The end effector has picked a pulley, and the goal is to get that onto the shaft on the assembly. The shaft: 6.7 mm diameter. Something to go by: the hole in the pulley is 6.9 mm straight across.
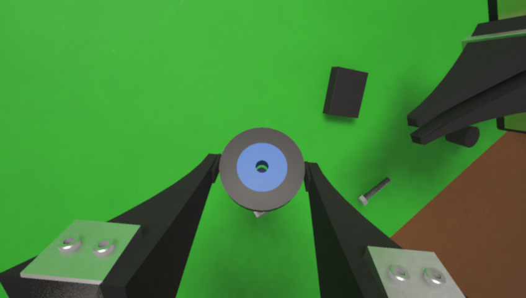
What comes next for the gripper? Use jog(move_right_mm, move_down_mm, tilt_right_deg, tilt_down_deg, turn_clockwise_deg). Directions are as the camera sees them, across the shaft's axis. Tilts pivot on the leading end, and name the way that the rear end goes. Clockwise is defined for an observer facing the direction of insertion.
jog(-0.1, 0.0, 0, 0, 0)
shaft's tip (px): (261, 172)
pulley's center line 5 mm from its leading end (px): (261, 168)
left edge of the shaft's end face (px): (255, 172)
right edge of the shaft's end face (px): (267, 172)
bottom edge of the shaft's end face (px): (261, 178)
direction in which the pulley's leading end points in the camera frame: [-0.02, 0.34, 0.94]
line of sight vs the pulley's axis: 15 degrees
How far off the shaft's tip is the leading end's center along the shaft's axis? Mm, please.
Unclear from nearly end-on: probably 0 to 16 mm. A side view would help.
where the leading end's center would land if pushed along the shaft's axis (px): (261, 172)
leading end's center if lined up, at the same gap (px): (261, 170)
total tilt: 0 degrees
